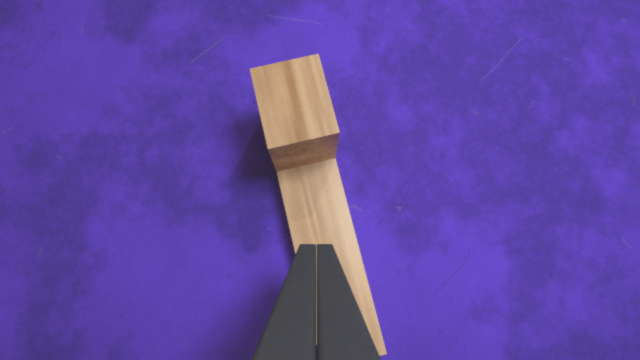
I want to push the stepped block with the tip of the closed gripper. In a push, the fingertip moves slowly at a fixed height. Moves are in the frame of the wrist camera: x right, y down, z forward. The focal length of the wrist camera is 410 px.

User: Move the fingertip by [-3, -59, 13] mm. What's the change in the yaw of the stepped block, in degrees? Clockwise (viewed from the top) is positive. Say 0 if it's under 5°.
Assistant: 0

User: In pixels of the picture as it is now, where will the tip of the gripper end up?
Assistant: [308, 116]

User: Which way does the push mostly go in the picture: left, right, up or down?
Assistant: up

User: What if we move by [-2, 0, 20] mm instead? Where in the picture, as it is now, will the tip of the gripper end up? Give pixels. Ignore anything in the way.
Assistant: [312, 245]
